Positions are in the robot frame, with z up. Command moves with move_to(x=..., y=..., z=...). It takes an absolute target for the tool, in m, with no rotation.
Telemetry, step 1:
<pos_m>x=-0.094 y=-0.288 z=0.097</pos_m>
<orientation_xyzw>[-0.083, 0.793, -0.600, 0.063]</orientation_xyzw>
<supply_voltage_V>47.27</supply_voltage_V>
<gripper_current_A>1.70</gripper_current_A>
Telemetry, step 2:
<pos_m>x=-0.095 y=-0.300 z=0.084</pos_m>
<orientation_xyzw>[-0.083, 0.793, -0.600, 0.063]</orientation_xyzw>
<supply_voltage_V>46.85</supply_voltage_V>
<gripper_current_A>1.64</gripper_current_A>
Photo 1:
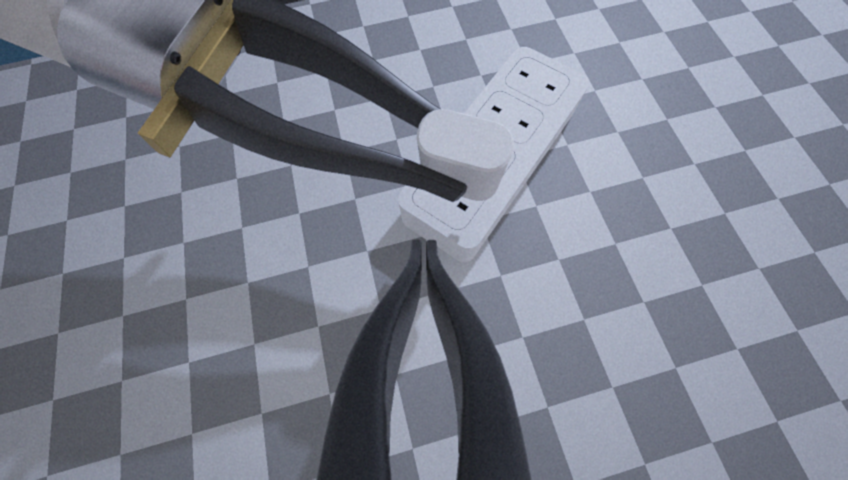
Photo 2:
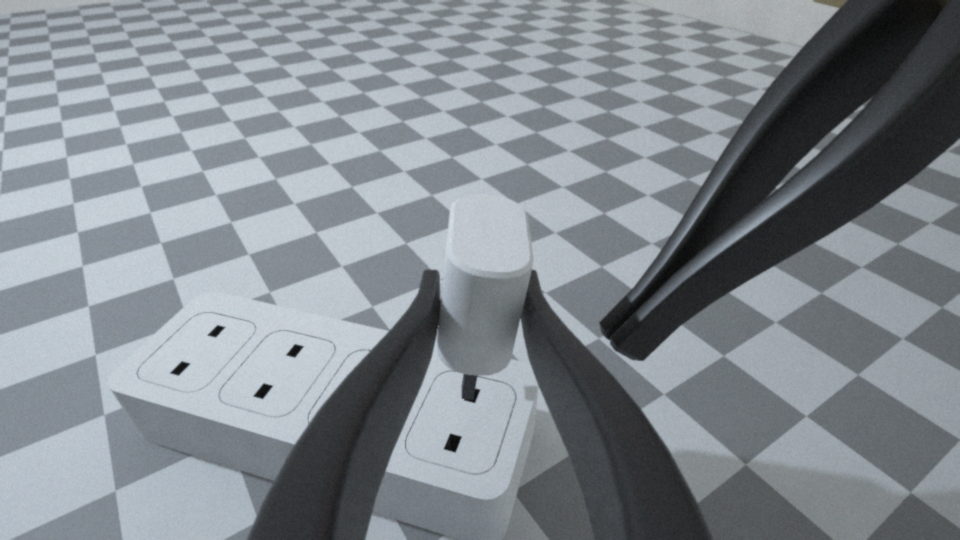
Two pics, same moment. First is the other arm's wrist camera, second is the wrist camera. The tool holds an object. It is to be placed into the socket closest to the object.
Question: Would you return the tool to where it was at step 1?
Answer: move_to(x=-0.094, y=-0.288, z=0.097)

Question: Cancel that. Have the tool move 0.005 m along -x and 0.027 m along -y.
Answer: move_to(x=-0.100, y=-0.327, z=0.084)

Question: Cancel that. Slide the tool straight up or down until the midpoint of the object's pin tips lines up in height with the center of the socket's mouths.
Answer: move_to(x=-0.095, y=-0.300, z=0.064)
